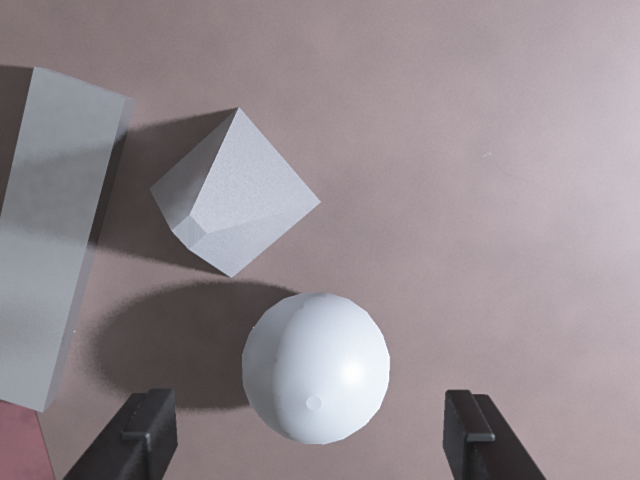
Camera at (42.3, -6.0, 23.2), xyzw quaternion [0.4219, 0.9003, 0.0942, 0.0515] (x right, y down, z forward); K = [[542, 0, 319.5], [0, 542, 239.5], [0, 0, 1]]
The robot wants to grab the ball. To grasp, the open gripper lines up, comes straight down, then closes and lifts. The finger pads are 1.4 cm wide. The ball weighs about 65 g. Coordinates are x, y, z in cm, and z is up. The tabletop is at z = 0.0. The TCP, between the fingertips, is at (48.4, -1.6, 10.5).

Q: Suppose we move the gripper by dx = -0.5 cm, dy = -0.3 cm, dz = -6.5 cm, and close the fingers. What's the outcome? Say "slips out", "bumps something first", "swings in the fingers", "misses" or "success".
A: slips out

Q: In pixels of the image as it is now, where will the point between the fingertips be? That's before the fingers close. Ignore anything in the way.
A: (318, 310)

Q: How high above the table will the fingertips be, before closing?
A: 4.0 cm

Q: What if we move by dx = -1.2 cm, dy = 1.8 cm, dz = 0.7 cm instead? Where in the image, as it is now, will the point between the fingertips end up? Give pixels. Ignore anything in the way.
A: (394, 443)

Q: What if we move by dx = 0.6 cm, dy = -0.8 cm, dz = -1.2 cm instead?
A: (275, 393)

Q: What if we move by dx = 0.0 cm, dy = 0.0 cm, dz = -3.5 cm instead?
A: (313, 360)
